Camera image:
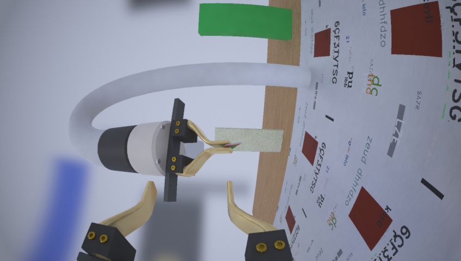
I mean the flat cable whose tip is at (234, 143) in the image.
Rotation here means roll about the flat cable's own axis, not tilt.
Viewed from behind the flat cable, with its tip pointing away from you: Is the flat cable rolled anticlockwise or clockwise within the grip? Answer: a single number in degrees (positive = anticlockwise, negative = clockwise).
-14
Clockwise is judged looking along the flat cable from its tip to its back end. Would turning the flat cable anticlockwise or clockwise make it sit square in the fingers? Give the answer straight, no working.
clockwise
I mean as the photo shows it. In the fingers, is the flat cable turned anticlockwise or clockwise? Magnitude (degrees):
anticlockwise, 14 degrees
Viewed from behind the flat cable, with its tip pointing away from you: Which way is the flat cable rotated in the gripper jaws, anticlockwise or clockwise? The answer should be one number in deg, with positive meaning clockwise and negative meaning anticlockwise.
14
